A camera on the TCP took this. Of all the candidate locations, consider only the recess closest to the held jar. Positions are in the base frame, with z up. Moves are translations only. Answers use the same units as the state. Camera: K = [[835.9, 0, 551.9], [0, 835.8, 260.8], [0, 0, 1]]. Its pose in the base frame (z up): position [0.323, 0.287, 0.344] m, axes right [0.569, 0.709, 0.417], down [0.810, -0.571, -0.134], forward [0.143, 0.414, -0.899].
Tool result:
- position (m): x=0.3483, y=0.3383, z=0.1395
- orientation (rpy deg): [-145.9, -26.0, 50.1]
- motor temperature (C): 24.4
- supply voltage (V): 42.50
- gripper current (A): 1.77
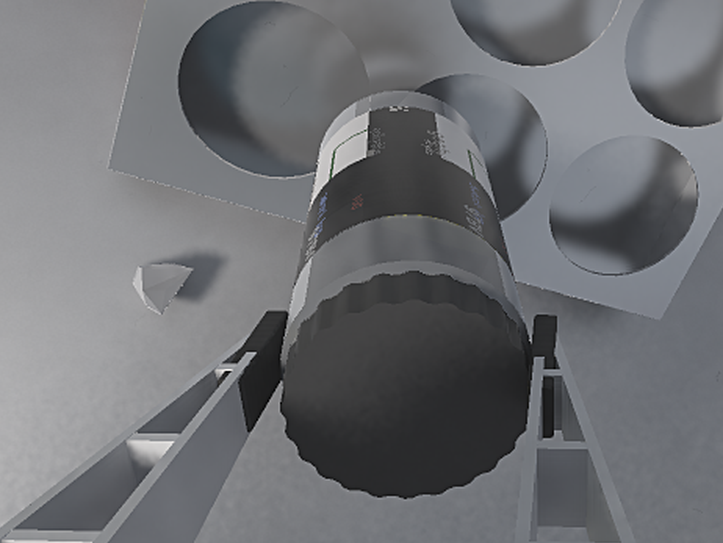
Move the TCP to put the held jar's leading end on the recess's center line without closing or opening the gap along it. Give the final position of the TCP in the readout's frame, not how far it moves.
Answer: x=0.3620, y=0.3578, z=0.1444
